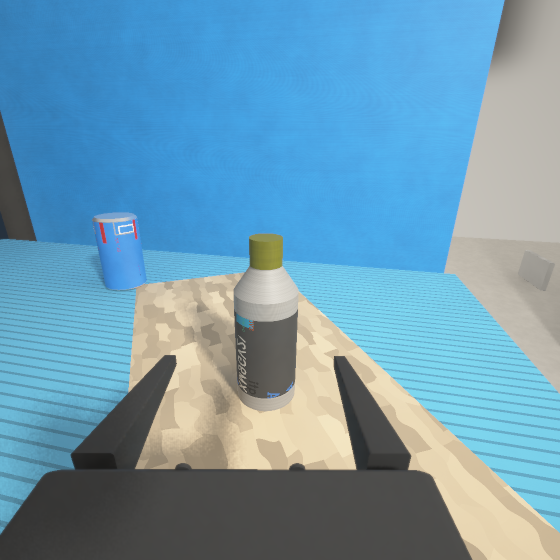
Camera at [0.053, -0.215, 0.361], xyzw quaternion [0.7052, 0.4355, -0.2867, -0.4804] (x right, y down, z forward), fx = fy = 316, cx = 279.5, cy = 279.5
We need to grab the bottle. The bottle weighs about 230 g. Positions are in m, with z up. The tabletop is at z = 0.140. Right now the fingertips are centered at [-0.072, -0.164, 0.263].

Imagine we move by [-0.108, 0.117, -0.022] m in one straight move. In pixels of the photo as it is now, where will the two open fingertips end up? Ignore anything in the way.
[282, 285] and [364, 286]

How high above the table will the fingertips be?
0.101 m

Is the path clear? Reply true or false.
false
